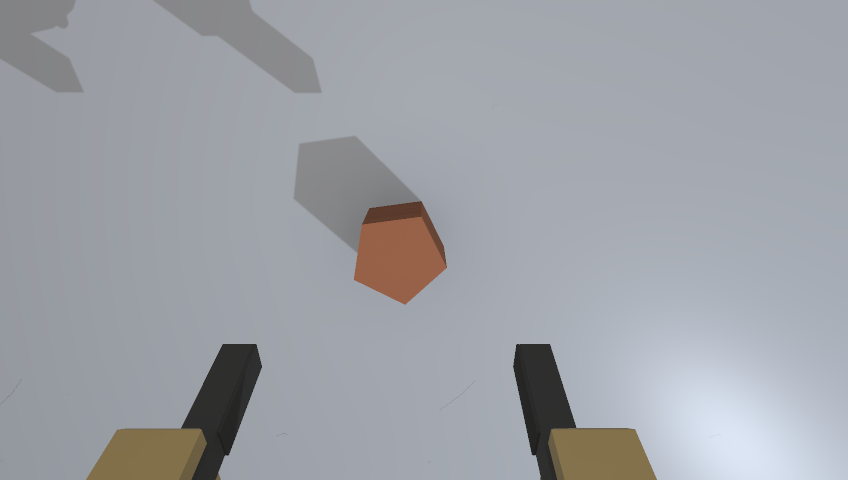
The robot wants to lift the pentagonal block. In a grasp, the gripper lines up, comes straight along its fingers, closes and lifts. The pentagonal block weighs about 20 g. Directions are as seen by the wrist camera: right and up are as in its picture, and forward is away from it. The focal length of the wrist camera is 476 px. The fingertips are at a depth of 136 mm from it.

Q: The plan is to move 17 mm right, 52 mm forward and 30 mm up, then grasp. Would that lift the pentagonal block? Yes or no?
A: Yes
